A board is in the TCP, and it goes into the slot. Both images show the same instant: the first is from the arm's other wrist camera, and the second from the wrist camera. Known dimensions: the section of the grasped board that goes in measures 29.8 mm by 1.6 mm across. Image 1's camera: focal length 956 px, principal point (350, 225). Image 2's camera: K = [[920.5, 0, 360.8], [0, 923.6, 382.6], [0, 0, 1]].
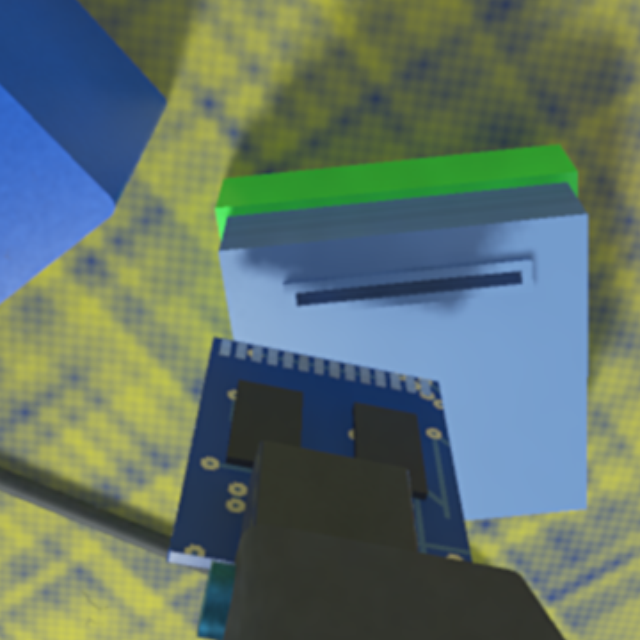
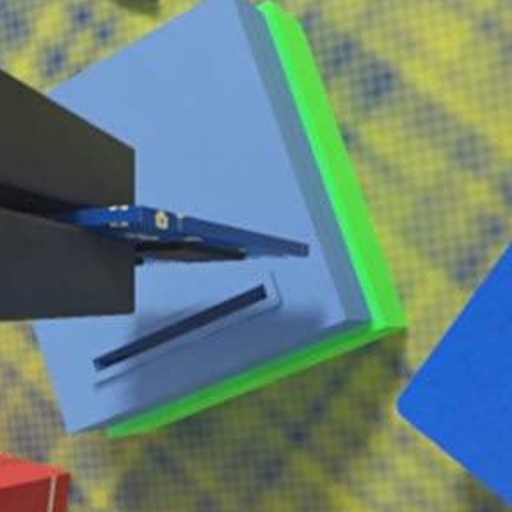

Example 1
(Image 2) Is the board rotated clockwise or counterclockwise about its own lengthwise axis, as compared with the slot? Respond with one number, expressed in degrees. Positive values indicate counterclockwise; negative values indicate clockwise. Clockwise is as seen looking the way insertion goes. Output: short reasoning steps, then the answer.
Across its leading end, its midline runs from (205, 250) to (205, 262)
Matched to the slot, that would run from (203, 250) to (207, 262)
So it's rolled about 20° clockwise
Answer: -20

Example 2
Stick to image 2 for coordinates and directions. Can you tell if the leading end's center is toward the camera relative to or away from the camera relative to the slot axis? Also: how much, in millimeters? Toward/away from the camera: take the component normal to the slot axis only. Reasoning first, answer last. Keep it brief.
Image 2: leading end at (205, 256), slot at (176, 329)
Image 1: leading end at (326, 363), slot at (408, 288)
Let g be the gap along the axis, d the offset away from image 2's camera, and s the offset downward in image 2
s ≈ -10.3 mm
In image 2 it looks -3.8 mm out along the axis: 0.52 g + 0.85 d + 0.06 s = -3.8
In image 1 it looks -12.0 mm across the axis (right is positive): 0.87 d + 0.49 s = -12.0
Solving: g = 6.9 mm, d = -8.0 mm
Answer: toward, 8.0 mm
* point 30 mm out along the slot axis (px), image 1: (431, 424)
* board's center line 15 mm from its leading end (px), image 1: (326, 434)
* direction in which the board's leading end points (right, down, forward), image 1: [-0.02, -0.42, 0.91]
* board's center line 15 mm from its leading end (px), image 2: (141, 246)
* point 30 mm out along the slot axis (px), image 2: (34, 329)
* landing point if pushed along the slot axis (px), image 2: (231, 260)
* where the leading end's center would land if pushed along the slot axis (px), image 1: (326, 335)

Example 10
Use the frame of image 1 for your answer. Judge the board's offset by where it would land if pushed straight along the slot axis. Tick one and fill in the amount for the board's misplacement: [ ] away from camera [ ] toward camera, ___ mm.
Away from camera, 6.2 mm

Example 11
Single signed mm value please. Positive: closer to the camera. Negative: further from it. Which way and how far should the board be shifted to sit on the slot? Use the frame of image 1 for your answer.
6.2
